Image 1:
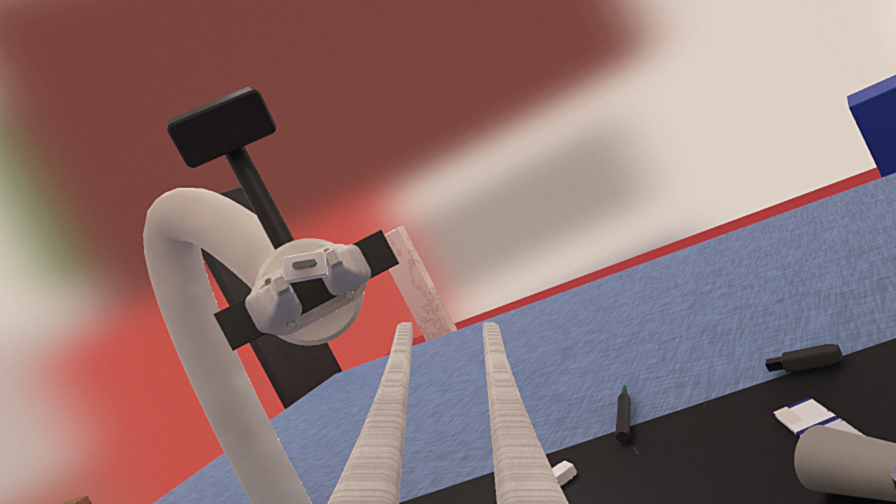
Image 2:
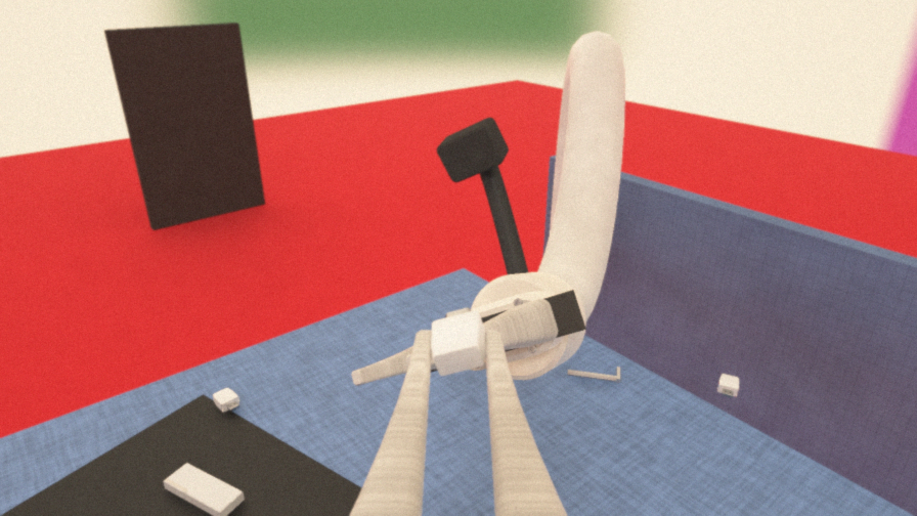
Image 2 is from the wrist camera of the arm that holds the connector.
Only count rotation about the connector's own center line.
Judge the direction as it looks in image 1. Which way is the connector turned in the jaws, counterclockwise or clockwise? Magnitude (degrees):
clockwise, 18°

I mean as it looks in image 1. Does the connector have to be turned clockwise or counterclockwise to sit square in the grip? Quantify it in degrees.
counterclockwise, 18°

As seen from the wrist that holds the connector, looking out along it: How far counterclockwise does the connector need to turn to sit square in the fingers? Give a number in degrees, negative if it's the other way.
-18
